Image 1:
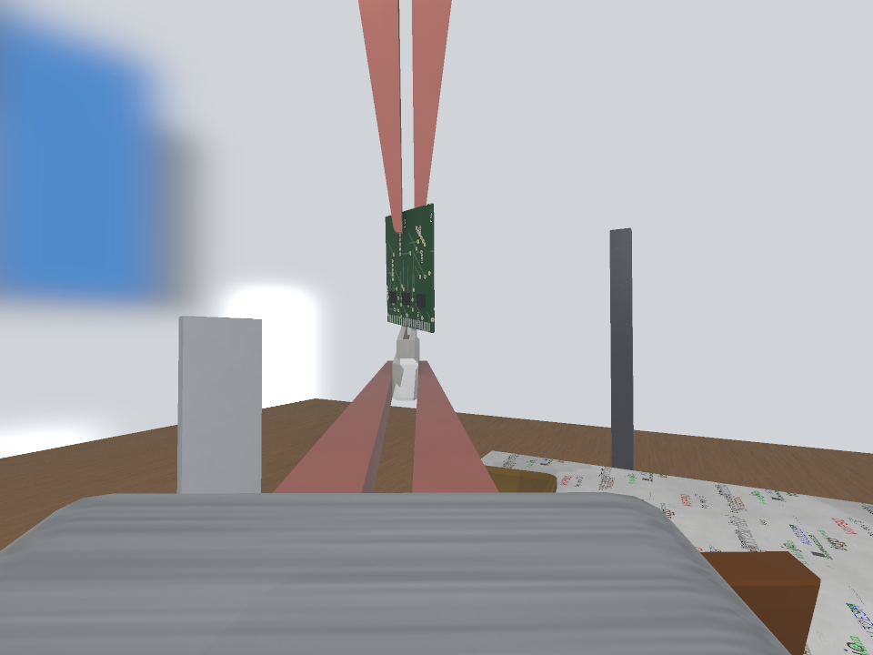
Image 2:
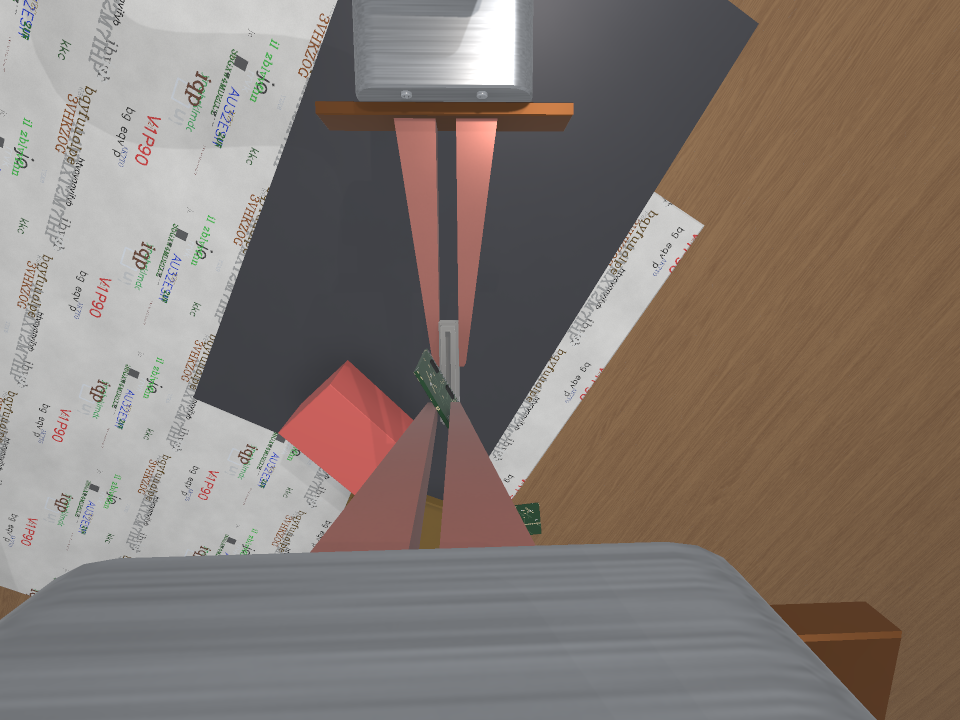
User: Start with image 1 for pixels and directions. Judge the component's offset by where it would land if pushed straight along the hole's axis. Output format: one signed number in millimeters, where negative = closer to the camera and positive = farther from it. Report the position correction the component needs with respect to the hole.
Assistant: -5

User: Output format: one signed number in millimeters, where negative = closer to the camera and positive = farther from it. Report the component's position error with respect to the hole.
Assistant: 5
